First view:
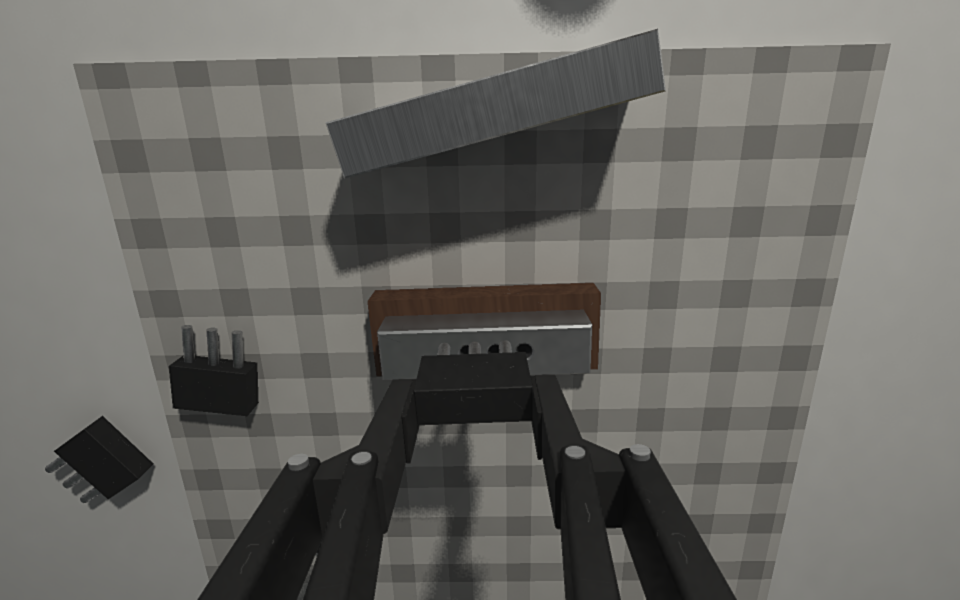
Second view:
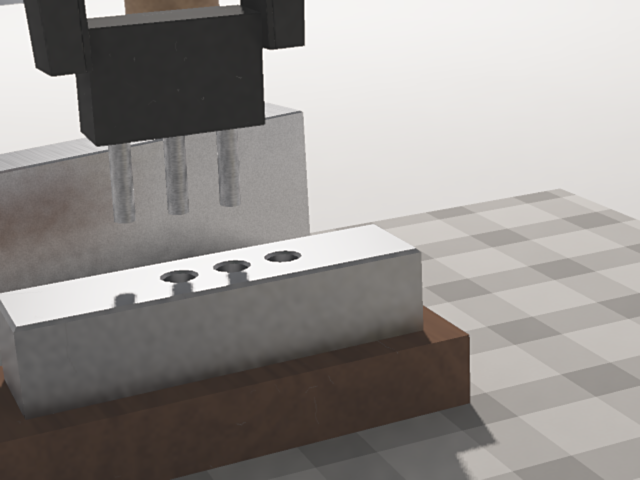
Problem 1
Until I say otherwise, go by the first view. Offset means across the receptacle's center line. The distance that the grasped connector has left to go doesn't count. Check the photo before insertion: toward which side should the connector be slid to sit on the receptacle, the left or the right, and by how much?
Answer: The right, 8.7 mm

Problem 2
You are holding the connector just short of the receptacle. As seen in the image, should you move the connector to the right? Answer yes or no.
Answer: Yes

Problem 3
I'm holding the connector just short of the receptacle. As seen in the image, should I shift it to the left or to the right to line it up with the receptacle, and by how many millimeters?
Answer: To the right, 8.7 mm

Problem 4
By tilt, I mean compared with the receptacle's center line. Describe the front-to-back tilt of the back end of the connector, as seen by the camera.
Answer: Leaning away from the camera

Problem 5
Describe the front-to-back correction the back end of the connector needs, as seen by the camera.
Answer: Leaning toward the camera

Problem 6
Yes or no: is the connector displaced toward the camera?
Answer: Yes

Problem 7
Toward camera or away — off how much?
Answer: 7.9 mm toward the camera.

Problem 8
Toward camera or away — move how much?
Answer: 7.9 mm away from the camera.
